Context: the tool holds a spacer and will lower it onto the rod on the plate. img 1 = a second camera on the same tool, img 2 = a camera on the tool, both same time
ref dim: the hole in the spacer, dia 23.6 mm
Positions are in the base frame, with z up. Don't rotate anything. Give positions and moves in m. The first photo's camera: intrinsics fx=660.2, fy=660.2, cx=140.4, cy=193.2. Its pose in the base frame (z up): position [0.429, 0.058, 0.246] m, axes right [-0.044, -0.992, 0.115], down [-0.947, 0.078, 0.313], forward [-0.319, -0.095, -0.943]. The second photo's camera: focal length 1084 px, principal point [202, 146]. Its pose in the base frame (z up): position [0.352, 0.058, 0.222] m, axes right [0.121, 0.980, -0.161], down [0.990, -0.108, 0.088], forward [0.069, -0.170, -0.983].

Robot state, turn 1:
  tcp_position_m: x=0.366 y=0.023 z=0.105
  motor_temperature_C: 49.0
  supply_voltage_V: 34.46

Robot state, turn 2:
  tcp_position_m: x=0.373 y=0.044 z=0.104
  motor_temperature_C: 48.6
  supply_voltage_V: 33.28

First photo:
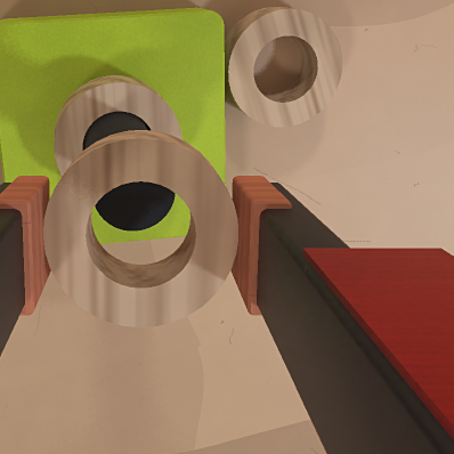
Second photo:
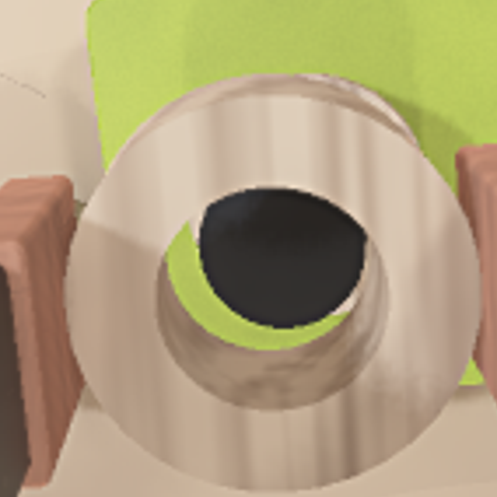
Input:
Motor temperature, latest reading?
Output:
48.6 C

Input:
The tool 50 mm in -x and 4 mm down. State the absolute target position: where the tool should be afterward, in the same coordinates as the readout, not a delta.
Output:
x=0.323 y=0.044 z=0.100
